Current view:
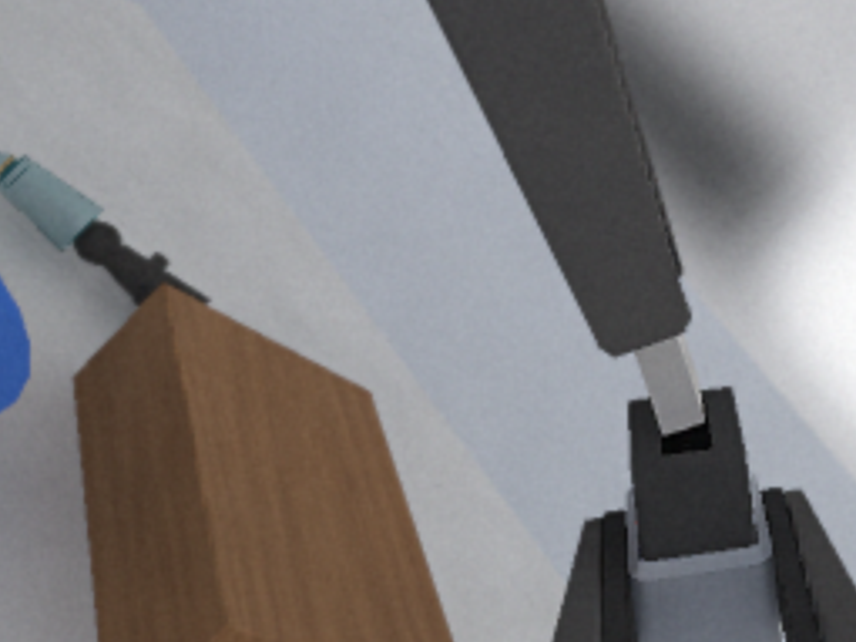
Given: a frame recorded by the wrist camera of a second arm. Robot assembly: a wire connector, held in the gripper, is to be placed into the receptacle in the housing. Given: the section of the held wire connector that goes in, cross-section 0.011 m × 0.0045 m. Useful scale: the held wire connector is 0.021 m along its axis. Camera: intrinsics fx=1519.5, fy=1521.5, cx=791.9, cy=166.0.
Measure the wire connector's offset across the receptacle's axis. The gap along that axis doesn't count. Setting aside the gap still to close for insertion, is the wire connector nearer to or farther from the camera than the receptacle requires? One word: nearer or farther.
farther
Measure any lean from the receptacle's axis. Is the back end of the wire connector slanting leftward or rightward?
It slants leftward.
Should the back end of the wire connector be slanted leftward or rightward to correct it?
It should be slanted rightward.
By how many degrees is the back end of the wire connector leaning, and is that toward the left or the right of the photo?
11°, toward the left.
